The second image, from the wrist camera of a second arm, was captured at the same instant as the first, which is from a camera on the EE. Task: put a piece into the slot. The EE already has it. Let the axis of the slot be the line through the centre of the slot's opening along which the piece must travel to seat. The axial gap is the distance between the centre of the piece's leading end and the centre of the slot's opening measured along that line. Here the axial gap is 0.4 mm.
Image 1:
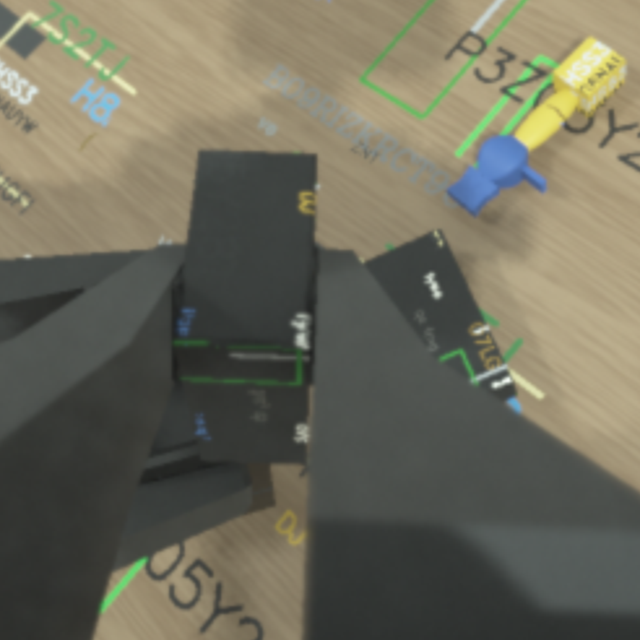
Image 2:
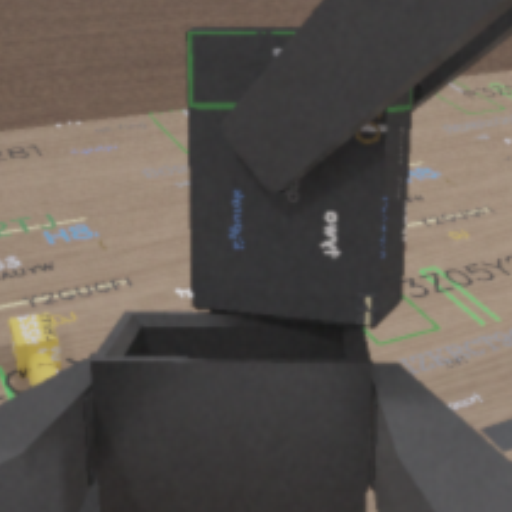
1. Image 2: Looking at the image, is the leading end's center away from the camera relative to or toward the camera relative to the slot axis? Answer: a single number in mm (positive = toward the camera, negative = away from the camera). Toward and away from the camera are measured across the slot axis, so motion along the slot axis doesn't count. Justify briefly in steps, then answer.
Image 2: leading end at (298, 307), slot at (237, 334)
Image 1: leading end at (260, 376), slot at (169, 352)
Let g be the gap along the axis, d the offset away from image 2's camera, and s the offset to the right in image 2
s ≈ 12.0 mm
In image 2 it looks 5.4 mm out along the axis: 0.95 g + 0.3 d - 0.01 s = 5.4
In image 1 it looks 16.8 mm across the axis (right is positive): 1.0 d - 0.02 s = 16.8
Solving: g = 0.4 mm, d = 17.0 mm
=> -17.0
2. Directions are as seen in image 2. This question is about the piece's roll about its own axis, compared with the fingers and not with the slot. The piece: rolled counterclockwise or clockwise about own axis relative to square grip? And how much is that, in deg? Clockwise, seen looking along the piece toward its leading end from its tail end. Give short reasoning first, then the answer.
Across its leading end, its midline runs from (216, 299) to (386, 316)
Square in the fingers, that would run from (216, 299) to (386, 316)
So it's rolled about 0°
=> 0°
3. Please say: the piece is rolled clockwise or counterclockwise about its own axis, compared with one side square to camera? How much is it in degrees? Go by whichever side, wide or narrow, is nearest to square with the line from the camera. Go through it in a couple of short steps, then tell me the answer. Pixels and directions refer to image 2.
Across its leading end, its midline runs from (216, 299) to (386, 316)
Square to the camera, that would run from (209, 306) to (388, 309)
So it's rolled about 19° clockwise
=> Clockwise, 19°
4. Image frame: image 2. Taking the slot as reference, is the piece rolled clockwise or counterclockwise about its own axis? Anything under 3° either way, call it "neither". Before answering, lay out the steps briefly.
Across its leading end, its midline runs from (216, 299) to (386, 316)
Matched to the slot, that would run from (209, 306) to (388, 309)
So it's rolled about 19° clockwise
=> Clockwise
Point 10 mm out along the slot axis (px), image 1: (162, 331)
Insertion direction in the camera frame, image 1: [0.02, 0.56, 0.83]
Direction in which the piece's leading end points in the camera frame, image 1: [0.00, 0.57, 0.82]
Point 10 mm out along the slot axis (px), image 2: (236, 282)
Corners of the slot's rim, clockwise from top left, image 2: (141, 316), (342, 318), (347, 355), (118, 353)
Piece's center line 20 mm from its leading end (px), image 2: (300, 209)
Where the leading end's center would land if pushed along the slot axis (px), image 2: (298, 309)
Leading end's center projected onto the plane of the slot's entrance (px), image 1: (260, 377)
